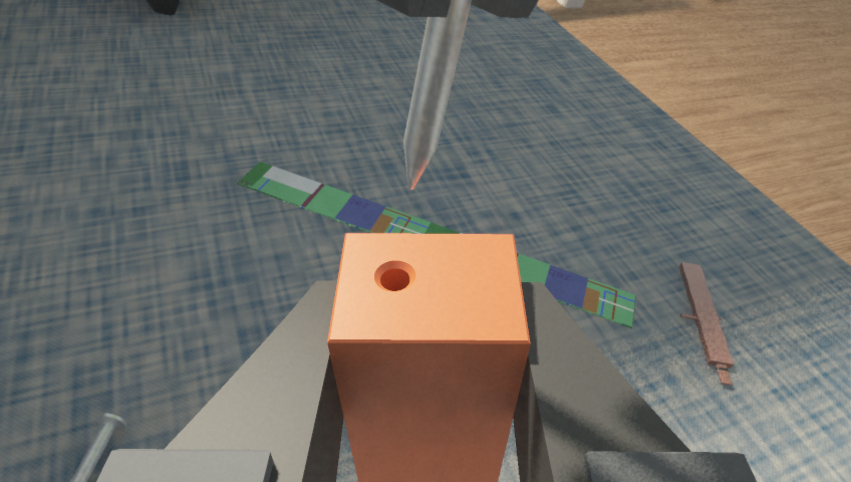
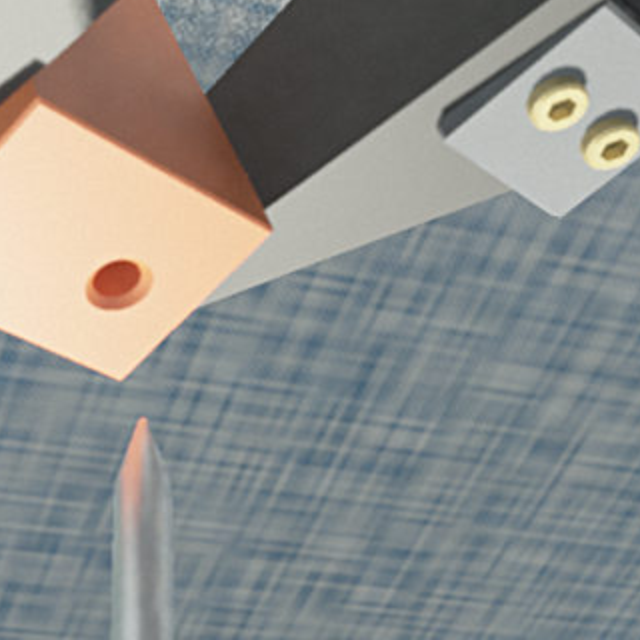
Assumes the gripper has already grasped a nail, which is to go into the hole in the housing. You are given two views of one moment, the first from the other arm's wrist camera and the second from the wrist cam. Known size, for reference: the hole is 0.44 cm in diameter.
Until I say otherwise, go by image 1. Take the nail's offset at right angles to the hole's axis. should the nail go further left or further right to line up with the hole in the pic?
further left

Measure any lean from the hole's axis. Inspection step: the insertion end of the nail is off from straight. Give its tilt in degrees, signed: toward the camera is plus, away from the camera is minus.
9°

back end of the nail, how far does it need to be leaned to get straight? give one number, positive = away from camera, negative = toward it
-9°

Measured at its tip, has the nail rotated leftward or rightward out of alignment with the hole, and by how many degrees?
Leftward, 12°
